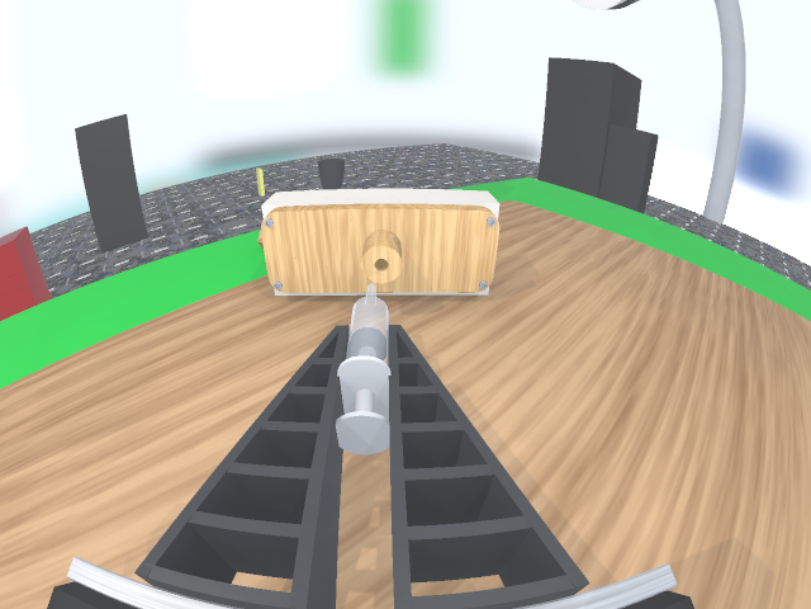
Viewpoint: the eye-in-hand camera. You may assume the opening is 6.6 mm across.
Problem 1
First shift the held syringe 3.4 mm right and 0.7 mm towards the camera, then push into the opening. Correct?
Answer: Yes. It's already straight, so go ahead.

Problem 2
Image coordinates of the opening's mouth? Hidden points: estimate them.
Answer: [381, 265]

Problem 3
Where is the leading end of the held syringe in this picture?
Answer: [372, 287]

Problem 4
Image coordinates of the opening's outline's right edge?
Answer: [388, 265]

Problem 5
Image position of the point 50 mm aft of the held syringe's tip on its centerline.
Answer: [367, 363]

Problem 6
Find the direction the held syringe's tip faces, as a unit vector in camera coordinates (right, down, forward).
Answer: [-0.04, -0.52, 0.85]

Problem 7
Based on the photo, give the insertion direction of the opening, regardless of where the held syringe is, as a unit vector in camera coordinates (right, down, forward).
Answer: [-0.03, -0.52, 0.85]

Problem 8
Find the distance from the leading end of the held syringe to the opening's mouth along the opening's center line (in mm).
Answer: 21.7 mm

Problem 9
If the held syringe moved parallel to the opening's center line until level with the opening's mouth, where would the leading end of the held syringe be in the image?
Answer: [374, 265]
